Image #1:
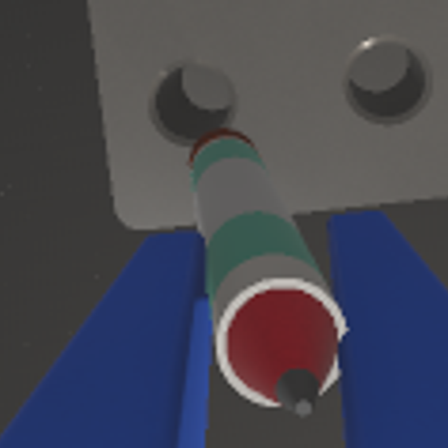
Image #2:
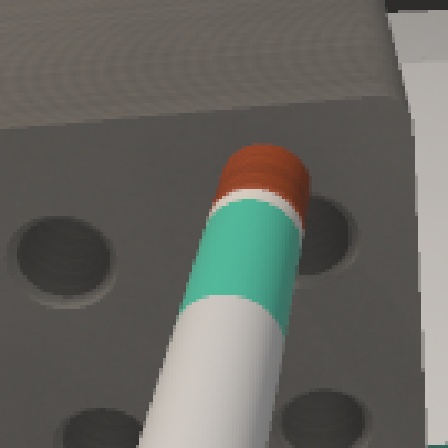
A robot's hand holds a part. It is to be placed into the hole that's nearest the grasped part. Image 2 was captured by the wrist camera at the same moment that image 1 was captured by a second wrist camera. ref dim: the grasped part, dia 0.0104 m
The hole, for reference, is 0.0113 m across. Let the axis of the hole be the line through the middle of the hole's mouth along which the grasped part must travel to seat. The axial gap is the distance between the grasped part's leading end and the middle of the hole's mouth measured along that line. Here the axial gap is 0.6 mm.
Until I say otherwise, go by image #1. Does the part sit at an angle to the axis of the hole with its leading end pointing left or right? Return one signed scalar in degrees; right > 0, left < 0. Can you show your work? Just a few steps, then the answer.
Leading end at x=223, y=161
50 mm back along its center line: x=244, y=225
If it were straight, that would be at x=192, y=227
The difference has a component of 51.1 px right
At about 8.8 px/mm, that's 51.1 / 8.8 = 5.8 mm
Its back end leans asin(5.8 / 50) = 7° that way, so its leading end points left
Answer: -7

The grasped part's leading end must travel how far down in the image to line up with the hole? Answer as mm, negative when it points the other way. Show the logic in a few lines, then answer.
Leading end at x=223, y=161, hole at x=192, y=103
Gap along the axis ≈ 0.6 mm
Pushed straight in, it lands at x=223, y=161
Its miss has a component of 58.0 px down in the image
Scale that way ≈ 6.56 px/mm
Offset = 58.0 / 6.56 = 8.8 mm
Answer: -8.8
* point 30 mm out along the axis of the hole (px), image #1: x=170, y=127
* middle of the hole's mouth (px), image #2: x=304, y=242
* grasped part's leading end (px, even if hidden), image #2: x=266, y=179
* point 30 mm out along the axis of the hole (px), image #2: x=313, y=403
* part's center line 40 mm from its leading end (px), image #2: x=214, y=401
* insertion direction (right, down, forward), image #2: [-0.03, -0.51, 0.86]
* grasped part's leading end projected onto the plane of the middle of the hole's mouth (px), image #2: x=266, y=177
